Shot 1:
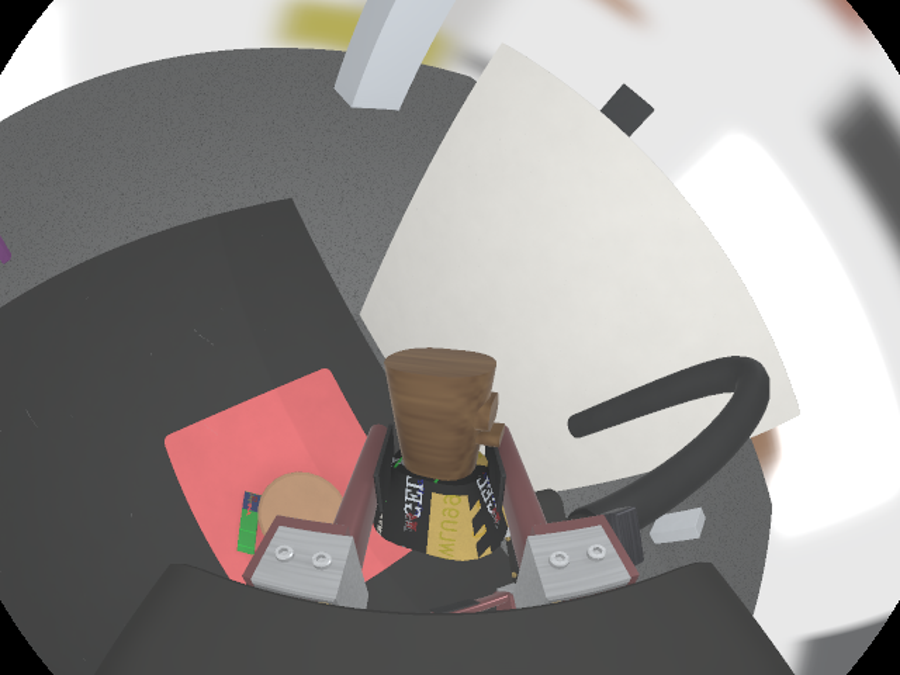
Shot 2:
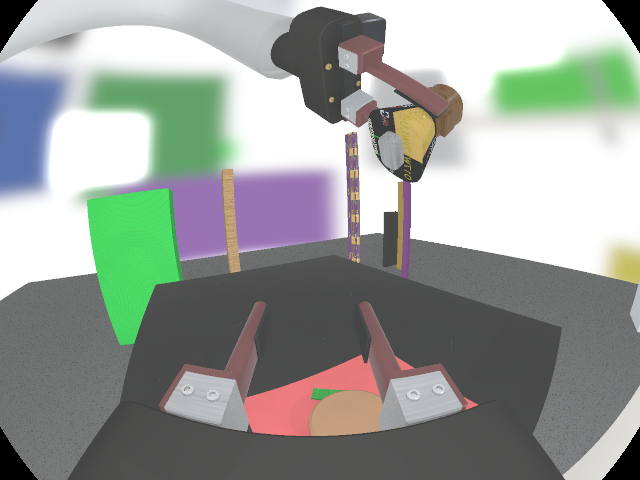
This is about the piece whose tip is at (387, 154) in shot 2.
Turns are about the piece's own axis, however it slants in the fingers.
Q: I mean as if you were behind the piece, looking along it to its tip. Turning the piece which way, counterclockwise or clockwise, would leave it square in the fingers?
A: counterclockwise
